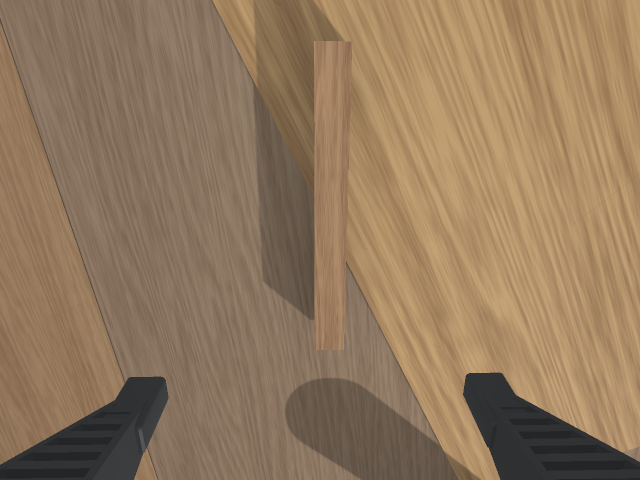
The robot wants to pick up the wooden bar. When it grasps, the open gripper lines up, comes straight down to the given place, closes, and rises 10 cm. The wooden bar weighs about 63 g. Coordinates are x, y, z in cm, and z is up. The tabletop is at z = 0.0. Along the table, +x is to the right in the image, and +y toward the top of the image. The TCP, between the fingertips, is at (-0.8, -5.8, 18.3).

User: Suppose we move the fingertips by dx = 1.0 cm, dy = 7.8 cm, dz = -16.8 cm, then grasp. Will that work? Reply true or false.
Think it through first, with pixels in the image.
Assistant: Open fingertips: (265, 59) and (398, 58)
Their height above the table: 1.5 cm
Way in: clear.
The fingers overlap it by 1.4 cm from their tips.
Width at the pads: 1.8 cm
Once gripped, the pads press on it head-on.
Weight: about 63 g
Center of mass: (330, 208), 8.5 cm horizontally from the middle of where it's gripped
The pads can hold that.
Answer: true
